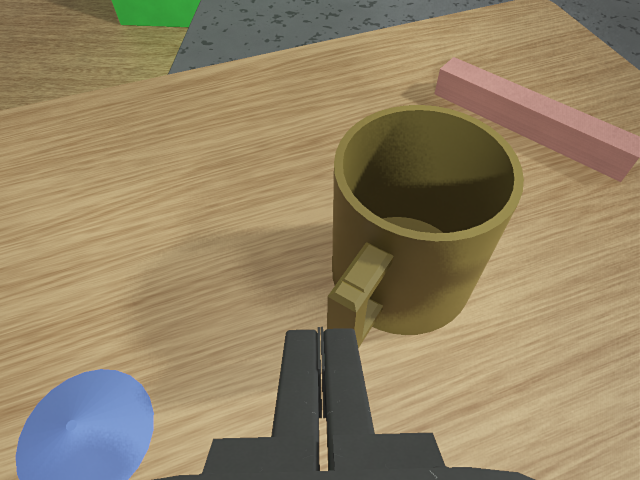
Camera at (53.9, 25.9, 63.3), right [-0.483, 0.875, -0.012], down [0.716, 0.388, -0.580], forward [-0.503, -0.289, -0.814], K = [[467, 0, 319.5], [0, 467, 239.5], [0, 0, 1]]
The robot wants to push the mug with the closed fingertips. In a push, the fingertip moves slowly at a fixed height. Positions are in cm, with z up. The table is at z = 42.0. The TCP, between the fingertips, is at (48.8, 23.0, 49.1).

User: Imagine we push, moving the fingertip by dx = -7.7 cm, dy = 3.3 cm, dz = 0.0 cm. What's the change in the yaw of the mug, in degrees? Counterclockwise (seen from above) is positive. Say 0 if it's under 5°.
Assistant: 33
